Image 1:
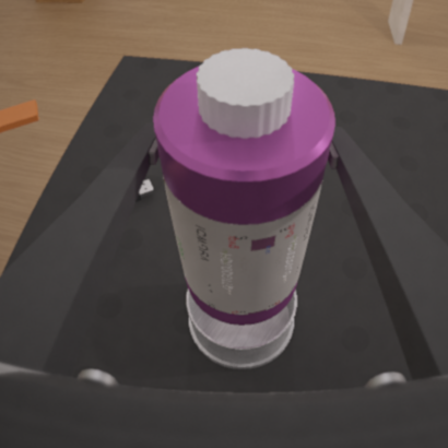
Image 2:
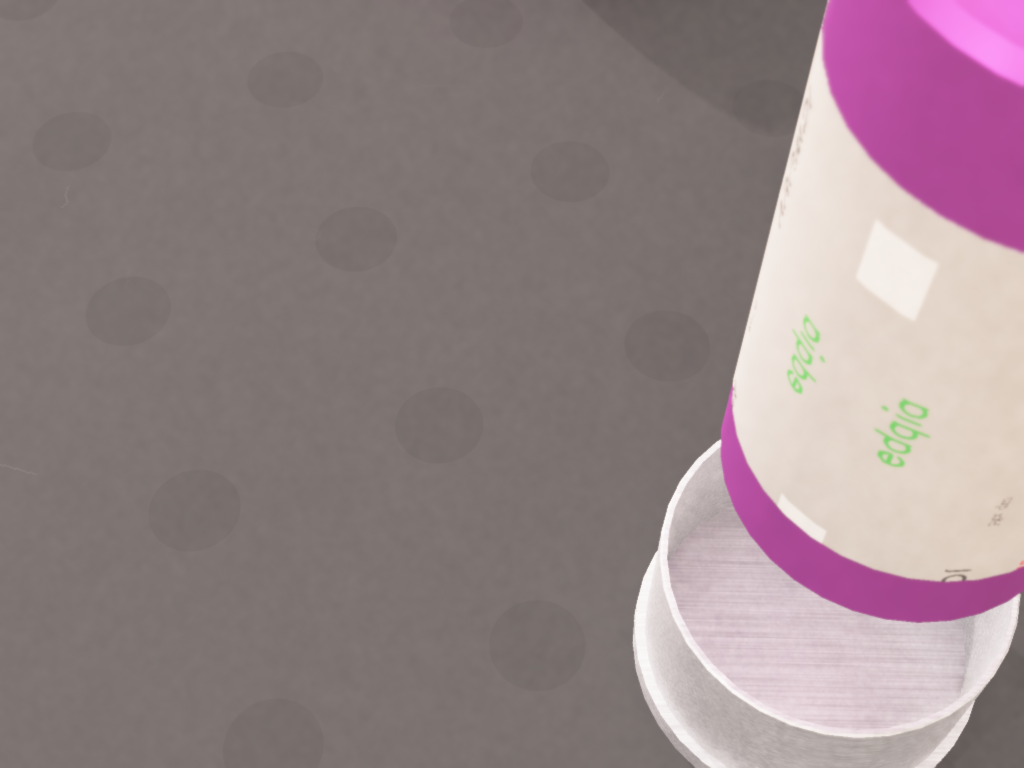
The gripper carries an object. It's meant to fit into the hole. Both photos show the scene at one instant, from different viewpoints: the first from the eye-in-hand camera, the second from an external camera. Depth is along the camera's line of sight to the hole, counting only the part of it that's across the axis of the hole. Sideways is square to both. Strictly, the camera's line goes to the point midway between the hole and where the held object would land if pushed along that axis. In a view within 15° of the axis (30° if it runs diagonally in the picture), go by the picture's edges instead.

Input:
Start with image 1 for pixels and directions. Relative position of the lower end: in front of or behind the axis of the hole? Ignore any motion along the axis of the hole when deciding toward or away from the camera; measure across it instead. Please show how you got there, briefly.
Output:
Image 1: lower end at (241, 276), hole at (241, 297)
Image 2: lower end at (893, 465), hole at (839, 562)
Let g be the gap along the axis, d the offset away from image 1's camera, and s the offset to the right in image 1
s ≈ 0.0 mm
In image 1 it looks 11.3 mm out along the axis: 0.4 g + 0.92 d = 11.3
In image 2 it looks 18.1 mm out along the axis: 0.47 g - 0.75 d + 0.47 s = 18.1
Solving: g = 34.3 mm, d = -2.6 mm
Answer: In front

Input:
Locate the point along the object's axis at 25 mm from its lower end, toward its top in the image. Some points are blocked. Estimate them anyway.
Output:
(242, 252)

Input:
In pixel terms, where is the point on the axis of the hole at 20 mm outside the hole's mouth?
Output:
(241, 283)

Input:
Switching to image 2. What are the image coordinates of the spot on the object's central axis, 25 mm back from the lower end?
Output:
(931, 383)

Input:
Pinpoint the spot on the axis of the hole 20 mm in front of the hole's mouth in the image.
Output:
(862, 512)

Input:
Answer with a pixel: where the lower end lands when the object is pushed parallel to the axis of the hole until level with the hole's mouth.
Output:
(851, 555)

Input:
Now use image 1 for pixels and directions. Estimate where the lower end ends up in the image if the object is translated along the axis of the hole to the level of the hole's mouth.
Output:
(241, 301)
